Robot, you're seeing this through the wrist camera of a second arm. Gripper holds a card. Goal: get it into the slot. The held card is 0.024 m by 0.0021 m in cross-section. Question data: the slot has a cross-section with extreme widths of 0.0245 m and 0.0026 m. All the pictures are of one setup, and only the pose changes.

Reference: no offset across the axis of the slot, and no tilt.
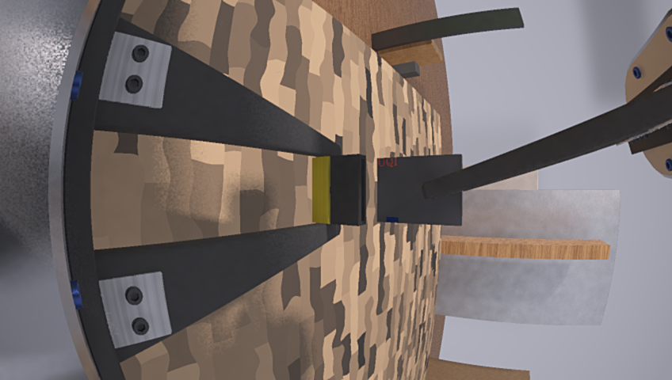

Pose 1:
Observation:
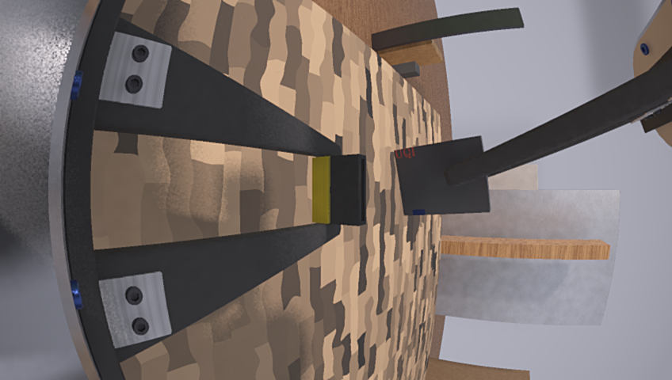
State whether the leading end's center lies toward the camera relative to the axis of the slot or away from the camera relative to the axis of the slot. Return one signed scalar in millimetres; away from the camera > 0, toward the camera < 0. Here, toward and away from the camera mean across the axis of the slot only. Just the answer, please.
-0.1
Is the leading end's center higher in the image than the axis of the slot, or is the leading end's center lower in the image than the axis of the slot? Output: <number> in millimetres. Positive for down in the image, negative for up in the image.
-2.5
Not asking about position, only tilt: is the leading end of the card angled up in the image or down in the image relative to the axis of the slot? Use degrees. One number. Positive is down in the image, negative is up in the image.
4.5
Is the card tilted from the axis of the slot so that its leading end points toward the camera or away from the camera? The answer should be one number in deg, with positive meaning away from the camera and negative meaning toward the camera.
8.3
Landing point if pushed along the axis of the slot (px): (362,183)
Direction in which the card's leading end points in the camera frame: [-0.73, 0.08, 0.68]

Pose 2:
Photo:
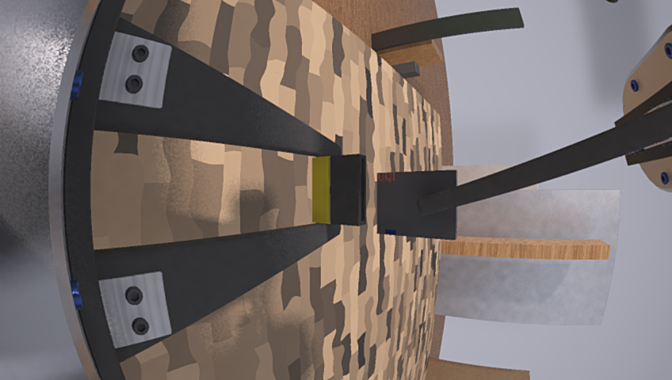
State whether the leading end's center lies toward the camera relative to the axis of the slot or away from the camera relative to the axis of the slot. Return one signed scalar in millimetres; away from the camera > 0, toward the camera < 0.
4.2
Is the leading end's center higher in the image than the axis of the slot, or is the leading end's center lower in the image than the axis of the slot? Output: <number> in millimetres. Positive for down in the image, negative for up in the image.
5.2
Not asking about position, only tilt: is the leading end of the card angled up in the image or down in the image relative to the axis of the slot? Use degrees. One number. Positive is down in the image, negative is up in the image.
0.1
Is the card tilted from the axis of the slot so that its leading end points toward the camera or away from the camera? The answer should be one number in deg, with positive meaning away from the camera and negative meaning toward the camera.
5.4
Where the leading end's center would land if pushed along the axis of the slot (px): (367,203)
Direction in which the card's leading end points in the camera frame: [-0.77, 0.00, 0.64]

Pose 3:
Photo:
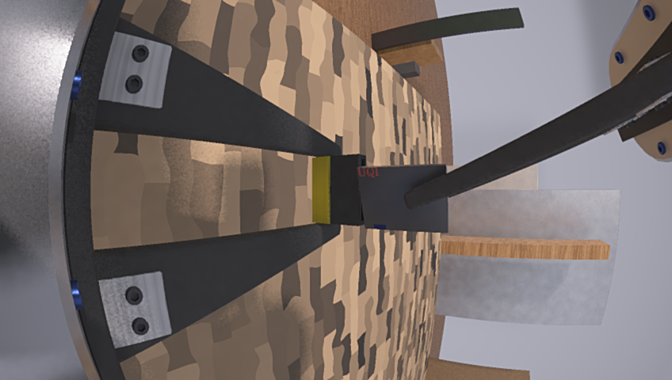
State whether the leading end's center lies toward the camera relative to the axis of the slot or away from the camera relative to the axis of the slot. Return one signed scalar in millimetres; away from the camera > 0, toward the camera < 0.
-4.1
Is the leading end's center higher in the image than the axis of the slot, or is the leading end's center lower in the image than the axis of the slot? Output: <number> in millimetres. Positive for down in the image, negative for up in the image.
3.2
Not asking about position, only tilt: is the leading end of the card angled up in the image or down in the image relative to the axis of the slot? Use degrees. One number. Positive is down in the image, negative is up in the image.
0.0
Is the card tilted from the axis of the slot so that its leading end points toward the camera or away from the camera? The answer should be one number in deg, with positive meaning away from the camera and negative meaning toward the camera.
-3.8
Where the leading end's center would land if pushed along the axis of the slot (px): (357,198)
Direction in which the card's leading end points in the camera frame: [-0.86, 0.00, 0.51]
